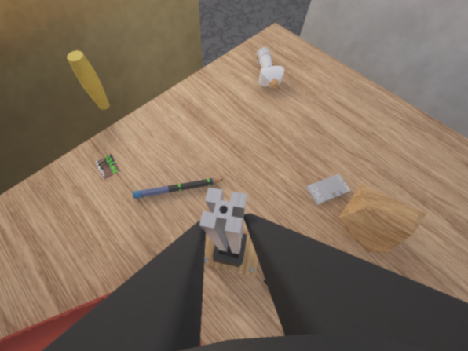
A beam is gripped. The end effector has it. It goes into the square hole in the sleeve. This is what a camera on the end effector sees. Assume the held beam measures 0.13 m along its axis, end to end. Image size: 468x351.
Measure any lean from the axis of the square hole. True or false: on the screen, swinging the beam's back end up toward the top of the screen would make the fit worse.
False
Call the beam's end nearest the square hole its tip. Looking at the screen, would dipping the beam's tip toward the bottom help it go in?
Yes
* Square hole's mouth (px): (230, 245)
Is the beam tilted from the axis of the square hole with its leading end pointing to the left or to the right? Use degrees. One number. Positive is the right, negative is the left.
+5
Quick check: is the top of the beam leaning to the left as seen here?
Yes.
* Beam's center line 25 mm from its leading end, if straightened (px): (232, 236)
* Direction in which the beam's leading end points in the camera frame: [0.09, 0.35, 0.93]
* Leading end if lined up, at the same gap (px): (231, 242)
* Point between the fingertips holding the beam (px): (224, 220)
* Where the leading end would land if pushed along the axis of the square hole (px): (230, 245)
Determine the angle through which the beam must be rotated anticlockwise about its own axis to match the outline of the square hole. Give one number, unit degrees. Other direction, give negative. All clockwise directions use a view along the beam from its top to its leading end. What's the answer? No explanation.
0
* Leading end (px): (231, 242)
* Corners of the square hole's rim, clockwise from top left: (222, 234), (241, 238), (238, 258), (218, 253)
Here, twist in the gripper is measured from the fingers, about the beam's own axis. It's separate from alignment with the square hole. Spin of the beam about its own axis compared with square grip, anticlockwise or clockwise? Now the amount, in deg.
20° clockwise
